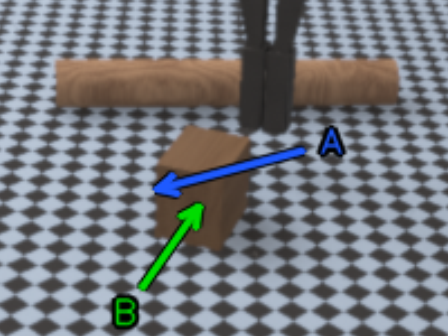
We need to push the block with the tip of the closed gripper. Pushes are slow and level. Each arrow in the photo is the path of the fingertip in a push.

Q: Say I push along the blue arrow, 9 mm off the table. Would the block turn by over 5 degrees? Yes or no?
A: Yes
